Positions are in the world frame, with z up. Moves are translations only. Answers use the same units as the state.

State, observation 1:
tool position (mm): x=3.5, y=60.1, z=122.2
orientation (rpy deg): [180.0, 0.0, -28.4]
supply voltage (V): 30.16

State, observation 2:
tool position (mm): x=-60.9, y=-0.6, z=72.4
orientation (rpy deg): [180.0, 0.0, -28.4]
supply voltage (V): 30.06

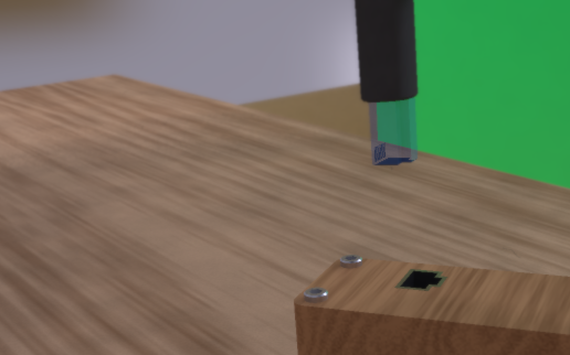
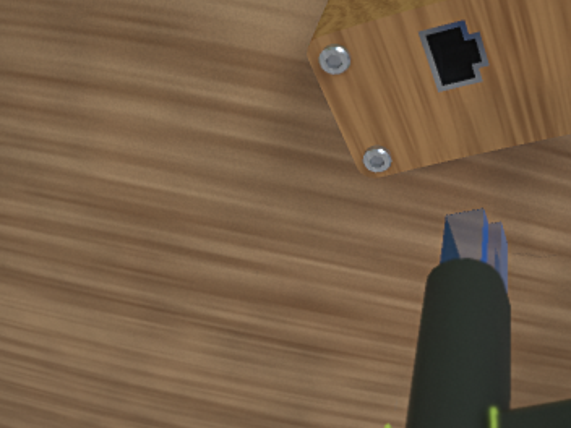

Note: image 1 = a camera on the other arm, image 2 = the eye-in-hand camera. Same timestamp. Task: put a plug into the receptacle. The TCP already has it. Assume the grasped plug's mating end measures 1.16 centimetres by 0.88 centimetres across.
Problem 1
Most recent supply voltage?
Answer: 30.06 V

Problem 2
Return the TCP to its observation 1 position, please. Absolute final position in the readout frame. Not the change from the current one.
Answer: x=3.5, y=60.1, z=122.2

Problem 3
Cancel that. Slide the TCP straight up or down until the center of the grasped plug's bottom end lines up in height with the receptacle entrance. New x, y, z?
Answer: x=-60.9, y=-0.6, z=35.0
